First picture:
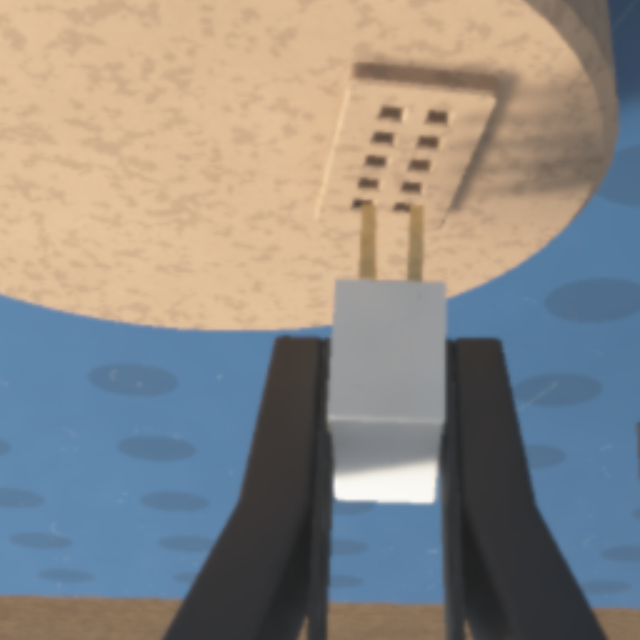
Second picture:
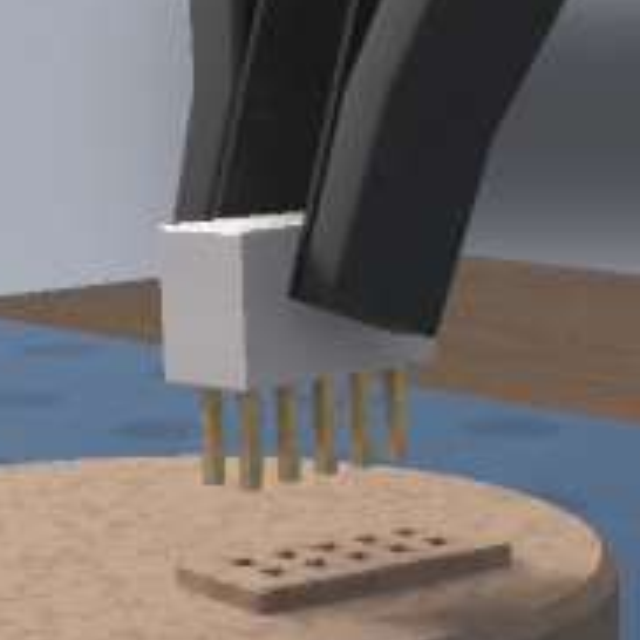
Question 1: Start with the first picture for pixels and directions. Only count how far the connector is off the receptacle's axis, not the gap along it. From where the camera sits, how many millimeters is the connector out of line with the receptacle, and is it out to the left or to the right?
0.8 mm, to the left
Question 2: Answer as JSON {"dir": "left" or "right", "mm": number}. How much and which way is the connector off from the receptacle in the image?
{"dir": "left", "mm": 0.8}
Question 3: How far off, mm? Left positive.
0.8 mm
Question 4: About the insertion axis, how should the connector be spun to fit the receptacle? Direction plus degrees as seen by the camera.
CW 10°
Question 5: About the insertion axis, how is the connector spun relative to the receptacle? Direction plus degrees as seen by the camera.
CCW 10°
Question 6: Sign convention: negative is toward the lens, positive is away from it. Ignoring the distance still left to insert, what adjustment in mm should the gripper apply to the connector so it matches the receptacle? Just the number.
-4.5
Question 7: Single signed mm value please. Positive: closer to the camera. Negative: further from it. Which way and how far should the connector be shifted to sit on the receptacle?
4.5
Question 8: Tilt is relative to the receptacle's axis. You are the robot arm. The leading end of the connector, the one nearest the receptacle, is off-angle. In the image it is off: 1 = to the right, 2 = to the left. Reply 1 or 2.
1
